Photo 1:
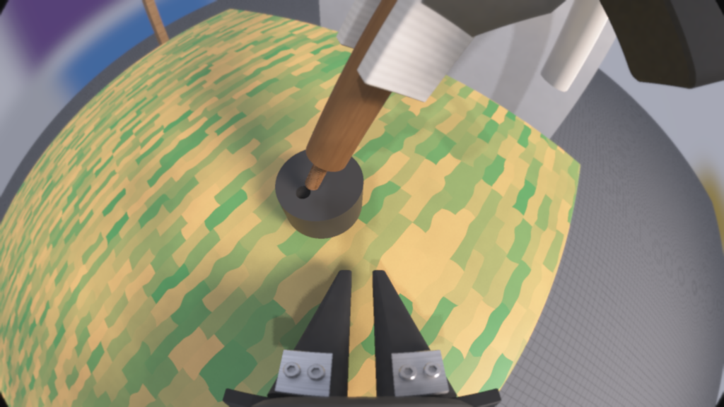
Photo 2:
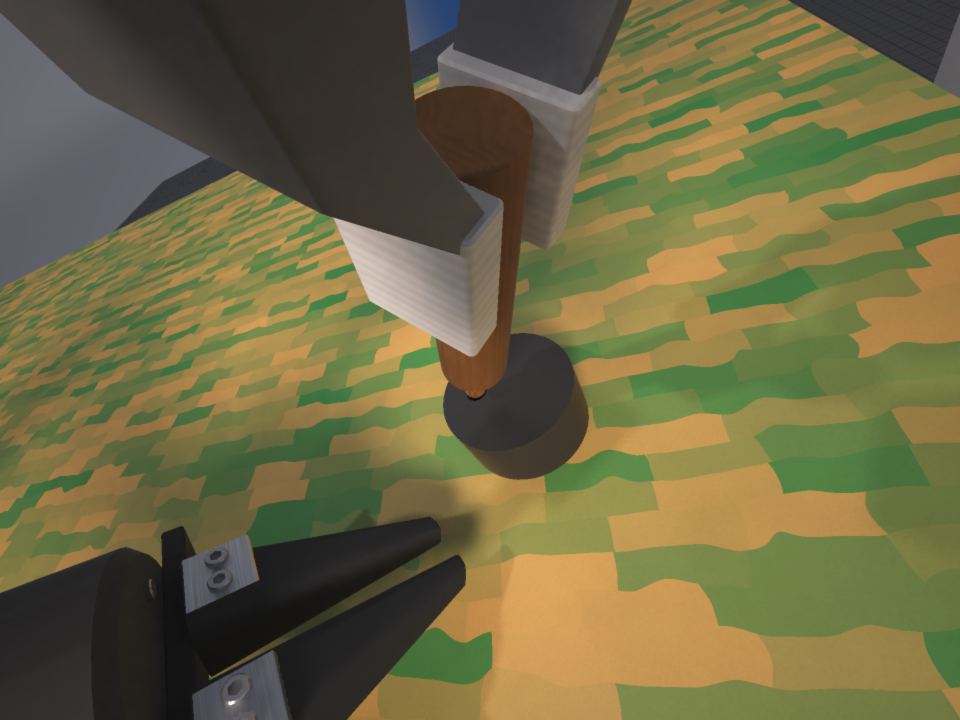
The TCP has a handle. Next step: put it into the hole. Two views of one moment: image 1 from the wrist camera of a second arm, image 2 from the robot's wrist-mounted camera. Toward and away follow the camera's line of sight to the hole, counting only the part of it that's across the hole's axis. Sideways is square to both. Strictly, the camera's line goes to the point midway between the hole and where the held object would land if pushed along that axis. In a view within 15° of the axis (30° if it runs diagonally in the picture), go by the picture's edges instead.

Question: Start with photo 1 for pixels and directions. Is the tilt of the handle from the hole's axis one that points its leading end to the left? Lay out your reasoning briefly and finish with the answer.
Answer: Leading end at [311, 184]
50 mm back along its center line: [350, 109]
If it were straight, that would be at [295, 112]
The difference has a component of 56.1 px to the right
At about 2.55 px/mm, that's 56.1 / 2.55 = 22.0 mm
Its tail end leans asin(22.0 / 50) = 26° that way, so its leading end points to the left
Final answer: yes

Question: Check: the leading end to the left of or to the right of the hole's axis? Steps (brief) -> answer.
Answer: Leading end at [311, 184], hole at [303, 192]
Gap along the axis ≈ 9.3 mm
Pushed straight in, it lands at [314, 193]
Its miss has a component of 10.0 px to the right
Scale that way ≈ 1.76 px/mm
Offset = 10.0 / 1.76 = 5.7 mm
Final answer: right

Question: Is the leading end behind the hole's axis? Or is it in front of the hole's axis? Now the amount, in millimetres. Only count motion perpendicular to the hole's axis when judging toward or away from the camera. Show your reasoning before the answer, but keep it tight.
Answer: Photo 1: leading end at [311, 184], hole at [303, 192]
Photo 2: leading end at [475, 387], hole at [476, 391]
Let g be the gap along the axis, d the offset away from photo 1's camera, and s the offset to the right in photo 1
s ≈ 5.7 mm
In photo 1 it looks 2.5 mm out along the axis: 0.55 g + 0.84 d - 0.03 s = 2.5
In photo 2 it looks 0.2 mm across the axis (right is positive): 0.88 d + 0.48 s = 0.2
Solving: g = 9.3 mm, d = -2.9 mm
Final answer: in front, 2.9 mm
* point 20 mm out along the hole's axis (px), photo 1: [296, 171]
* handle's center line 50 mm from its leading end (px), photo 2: [472, 315]
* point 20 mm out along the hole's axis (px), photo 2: [454, 361]
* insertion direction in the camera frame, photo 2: [0.39, 0.58, 0.72]
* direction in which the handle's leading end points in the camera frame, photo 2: [0.01, 0.43, 0.90]
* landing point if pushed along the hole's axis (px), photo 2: [484, 401]

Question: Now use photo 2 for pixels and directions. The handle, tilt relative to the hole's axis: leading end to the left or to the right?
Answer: left
